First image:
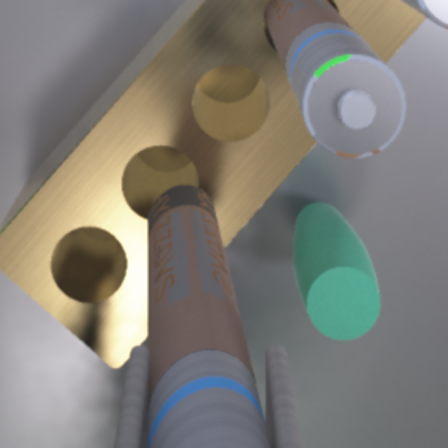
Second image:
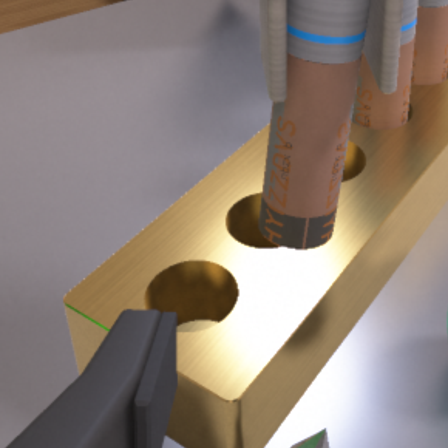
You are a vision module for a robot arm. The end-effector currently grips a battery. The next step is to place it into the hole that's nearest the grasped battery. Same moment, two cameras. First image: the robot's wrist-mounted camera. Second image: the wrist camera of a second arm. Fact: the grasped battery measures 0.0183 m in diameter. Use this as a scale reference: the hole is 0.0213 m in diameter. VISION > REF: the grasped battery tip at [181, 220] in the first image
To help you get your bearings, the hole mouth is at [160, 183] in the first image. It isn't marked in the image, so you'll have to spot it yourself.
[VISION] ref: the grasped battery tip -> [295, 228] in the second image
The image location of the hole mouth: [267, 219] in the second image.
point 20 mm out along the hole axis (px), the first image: [150, 244]
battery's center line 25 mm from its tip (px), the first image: [190, 297]
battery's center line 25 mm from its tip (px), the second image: [308, 138]
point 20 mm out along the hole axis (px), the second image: [266, 156]
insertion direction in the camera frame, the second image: [-0.01, 0.86, 0.51]
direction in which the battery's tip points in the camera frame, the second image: [-0.12, 0.91, 0.39]
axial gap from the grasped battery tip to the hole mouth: 3.2 mm
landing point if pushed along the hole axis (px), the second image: [295, 237]
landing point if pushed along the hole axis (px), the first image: [182, 211]
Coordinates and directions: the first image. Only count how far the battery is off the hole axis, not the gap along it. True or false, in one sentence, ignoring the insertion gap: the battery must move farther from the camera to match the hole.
False, it must not move farther from the camera.
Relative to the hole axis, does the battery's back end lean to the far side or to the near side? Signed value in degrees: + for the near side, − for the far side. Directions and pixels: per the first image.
8
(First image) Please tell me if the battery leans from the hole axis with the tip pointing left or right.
left
